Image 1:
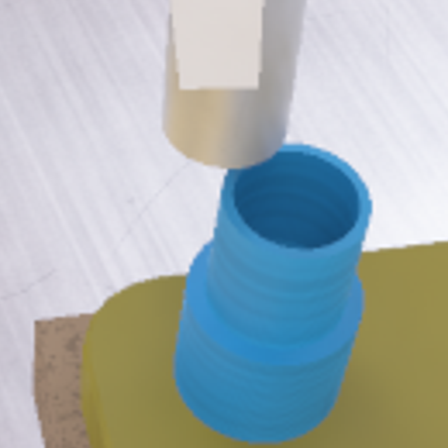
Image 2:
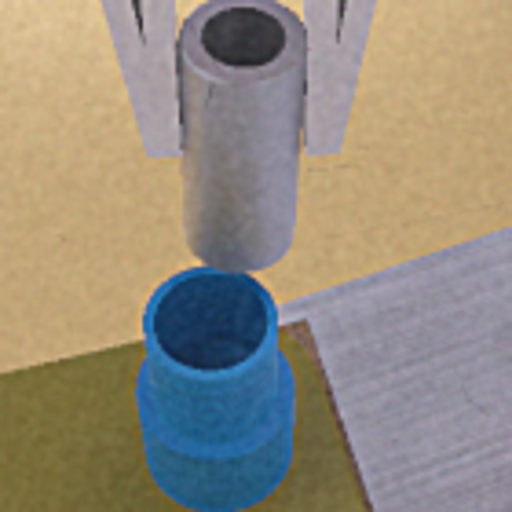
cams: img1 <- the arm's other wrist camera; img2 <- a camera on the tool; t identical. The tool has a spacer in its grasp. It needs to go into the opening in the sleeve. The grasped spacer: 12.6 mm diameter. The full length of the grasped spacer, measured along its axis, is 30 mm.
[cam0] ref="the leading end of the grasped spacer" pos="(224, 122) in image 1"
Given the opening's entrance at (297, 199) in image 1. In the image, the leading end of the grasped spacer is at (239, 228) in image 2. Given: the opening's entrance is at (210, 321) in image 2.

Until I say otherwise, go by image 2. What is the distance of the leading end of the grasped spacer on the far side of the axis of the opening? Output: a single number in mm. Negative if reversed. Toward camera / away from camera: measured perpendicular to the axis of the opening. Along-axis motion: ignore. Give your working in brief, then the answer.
Image 2: tip at (239, 228), opening at (210, 321)
Image 1: tip at (224, 122), opening at (297, 199)
Let g be the gap along the axis, d the offset away from image 2's camera, and s the offset to the right in image 2
s ≈ 3.7 mm
In image 2 it looks 10.3 mm out along the axis: 0.53 g + 0.85 d - 0.02 s = 10.3
In image 1 it looks 5.8 mm out along the axis: 0.66 g - 0.17 d + 0.73 s = 5.8
Solving: g = 6.8 mm, d = 8.0 mm
Answer: 8.0

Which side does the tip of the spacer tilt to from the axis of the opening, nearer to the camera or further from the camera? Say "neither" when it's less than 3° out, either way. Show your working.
Tip at (239, 228)
20 mm back along its center line: (242, 106)
If it were straight, that would be at (235, 112)
The difference has a component of 6.0 px further from the camera
At about 7.62 px/mm, that's 6.0 / 7.62 = 0.8 mm
Its rear end leans asin(0.8 / 20) = 2° that way, so its tip points nearer to the camera
Answer: neither
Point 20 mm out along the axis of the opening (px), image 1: (329, 58)
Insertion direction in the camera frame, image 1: [-0.14, 0.61, 0.78]
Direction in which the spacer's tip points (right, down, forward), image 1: [-0.10, 0.64, 0.76]
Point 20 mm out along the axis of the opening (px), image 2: (203, 217)
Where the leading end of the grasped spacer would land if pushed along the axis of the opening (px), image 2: (240, 261)
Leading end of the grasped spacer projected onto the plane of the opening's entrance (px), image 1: (217, 166)

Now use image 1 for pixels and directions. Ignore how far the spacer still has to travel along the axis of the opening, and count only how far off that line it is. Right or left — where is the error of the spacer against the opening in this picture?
Left

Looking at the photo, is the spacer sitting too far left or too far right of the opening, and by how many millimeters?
Too far left, 8.6 mm
